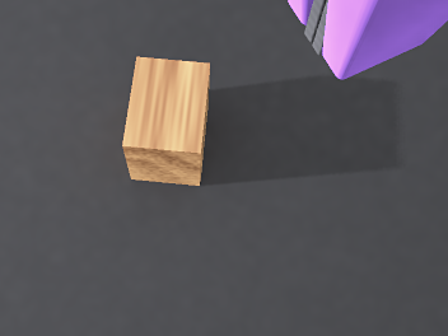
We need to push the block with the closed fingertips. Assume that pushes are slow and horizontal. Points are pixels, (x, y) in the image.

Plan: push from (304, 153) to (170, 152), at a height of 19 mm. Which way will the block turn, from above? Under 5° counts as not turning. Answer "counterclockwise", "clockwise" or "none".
clockwise
